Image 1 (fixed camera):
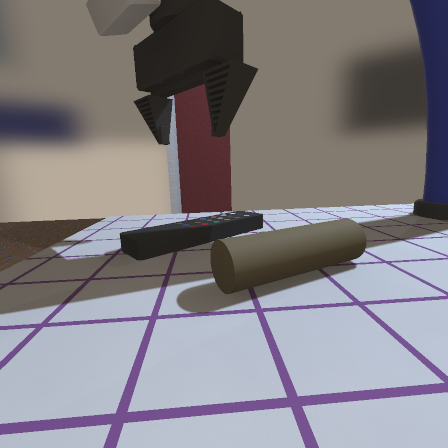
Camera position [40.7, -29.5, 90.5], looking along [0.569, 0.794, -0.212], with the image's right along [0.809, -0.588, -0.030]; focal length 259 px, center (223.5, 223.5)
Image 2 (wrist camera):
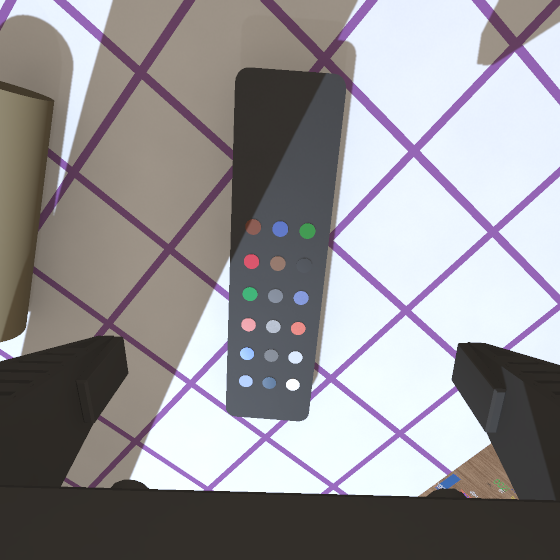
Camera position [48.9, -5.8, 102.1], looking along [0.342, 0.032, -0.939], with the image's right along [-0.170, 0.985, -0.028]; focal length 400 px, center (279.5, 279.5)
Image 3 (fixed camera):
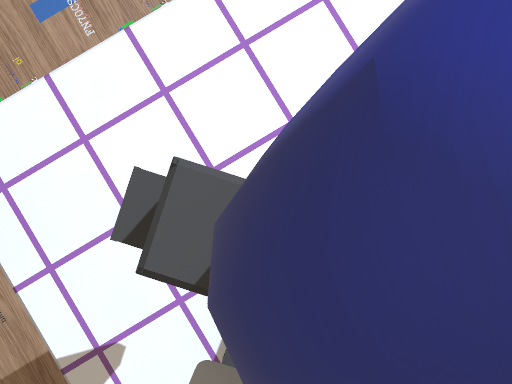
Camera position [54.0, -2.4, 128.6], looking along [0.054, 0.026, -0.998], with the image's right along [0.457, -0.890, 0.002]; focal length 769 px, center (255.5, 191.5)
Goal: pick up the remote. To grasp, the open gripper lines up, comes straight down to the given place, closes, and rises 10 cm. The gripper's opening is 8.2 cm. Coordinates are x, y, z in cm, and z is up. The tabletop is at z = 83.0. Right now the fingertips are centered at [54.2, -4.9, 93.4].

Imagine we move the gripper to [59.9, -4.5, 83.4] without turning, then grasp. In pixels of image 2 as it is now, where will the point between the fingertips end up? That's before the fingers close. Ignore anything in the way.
[278, 353]

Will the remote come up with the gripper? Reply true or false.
true
